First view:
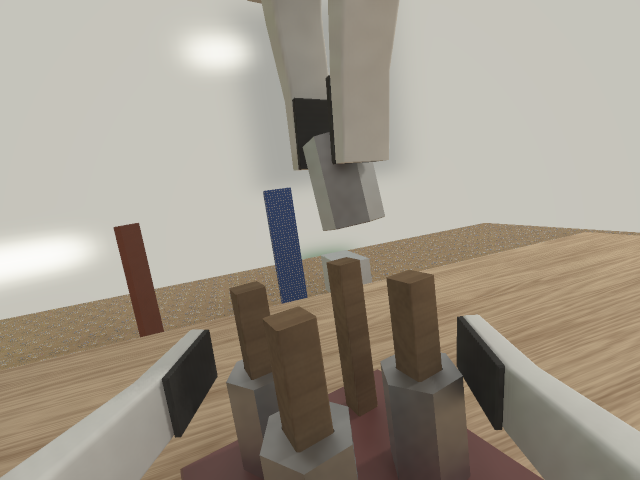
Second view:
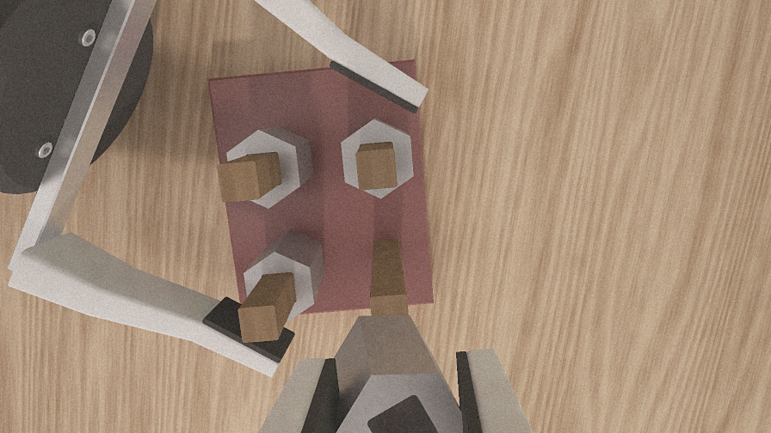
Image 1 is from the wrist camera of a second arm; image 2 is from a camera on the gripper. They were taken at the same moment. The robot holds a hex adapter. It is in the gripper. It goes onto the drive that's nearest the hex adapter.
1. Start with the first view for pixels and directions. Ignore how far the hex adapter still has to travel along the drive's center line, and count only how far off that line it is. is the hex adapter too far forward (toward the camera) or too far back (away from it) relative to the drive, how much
too far back, 1.3 mm
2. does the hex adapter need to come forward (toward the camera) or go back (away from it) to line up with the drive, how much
forward, 1.3 mm
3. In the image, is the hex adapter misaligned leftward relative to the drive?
No
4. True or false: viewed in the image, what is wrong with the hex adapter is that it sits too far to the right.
True
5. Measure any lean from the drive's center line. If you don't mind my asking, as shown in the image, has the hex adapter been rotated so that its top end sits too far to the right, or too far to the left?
Its top end sits 6.0° too far to the left.
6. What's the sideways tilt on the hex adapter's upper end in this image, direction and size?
Left, 6.0°
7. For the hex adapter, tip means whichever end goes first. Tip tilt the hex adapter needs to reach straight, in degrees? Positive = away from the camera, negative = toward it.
+3.8°
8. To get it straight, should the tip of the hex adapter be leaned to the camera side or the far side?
Lean it 3.8° to the far side.
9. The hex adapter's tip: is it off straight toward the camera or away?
Toward, by 3.8°.
